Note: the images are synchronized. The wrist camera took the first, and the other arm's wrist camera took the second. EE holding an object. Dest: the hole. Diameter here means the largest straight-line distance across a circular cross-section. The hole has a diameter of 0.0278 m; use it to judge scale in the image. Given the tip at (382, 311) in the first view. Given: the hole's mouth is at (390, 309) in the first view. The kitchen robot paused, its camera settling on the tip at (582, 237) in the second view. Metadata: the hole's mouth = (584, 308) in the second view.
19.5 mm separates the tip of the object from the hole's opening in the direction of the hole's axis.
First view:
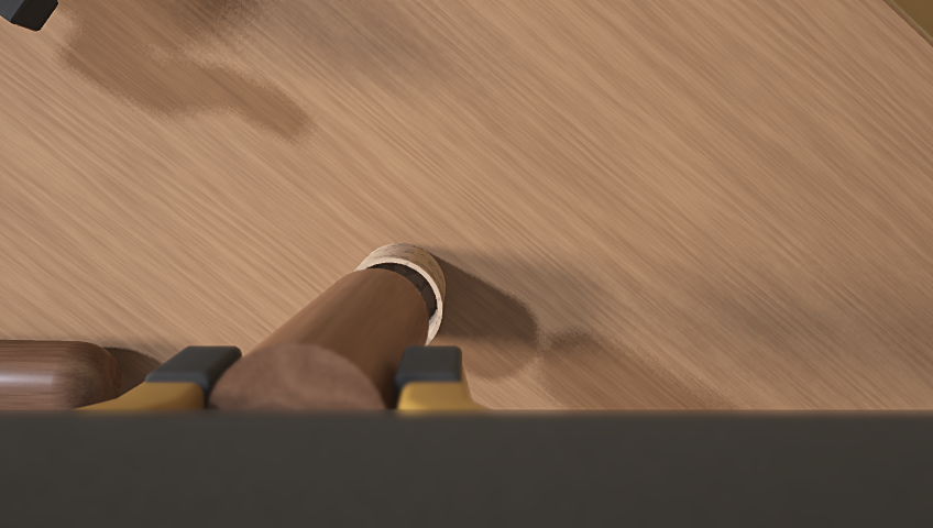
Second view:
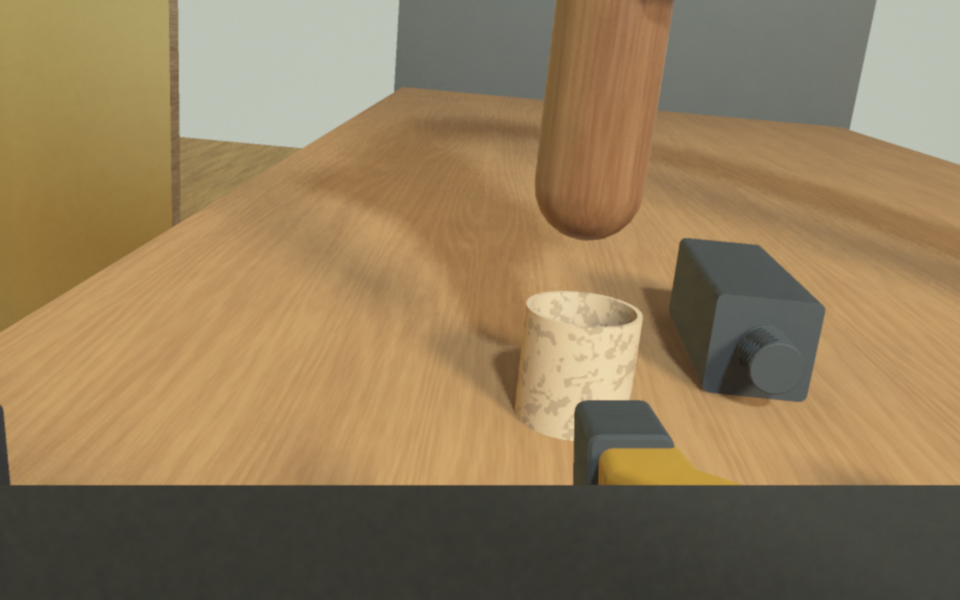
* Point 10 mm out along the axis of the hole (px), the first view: (386, 317)
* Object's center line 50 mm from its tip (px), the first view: (341, 369)
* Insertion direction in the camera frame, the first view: [0.00, -0.17, 0.99]
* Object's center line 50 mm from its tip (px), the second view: (610, 33)
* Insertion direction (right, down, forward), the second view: [-0.09, 0.95, 0.29]
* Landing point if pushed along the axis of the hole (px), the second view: (572, 310)
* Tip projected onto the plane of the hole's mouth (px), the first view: (390, 295)
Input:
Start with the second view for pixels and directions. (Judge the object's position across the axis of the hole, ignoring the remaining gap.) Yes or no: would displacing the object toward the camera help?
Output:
No
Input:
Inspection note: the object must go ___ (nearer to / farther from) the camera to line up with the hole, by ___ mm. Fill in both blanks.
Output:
Farther from, 2.9 mm
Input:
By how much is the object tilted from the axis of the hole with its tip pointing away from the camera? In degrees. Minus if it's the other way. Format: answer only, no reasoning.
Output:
2
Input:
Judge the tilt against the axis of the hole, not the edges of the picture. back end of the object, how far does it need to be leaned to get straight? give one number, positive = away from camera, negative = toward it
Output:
+2°
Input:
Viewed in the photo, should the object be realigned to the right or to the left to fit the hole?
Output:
Right
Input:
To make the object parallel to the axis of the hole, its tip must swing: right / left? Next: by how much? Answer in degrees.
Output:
Right, 1°
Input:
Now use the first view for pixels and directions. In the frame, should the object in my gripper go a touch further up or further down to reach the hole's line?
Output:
down
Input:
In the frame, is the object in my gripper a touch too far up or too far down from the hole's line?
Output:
up
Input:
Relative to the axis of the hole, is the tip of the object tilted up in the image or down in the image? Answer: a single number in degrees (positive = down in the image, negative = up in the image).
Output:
1
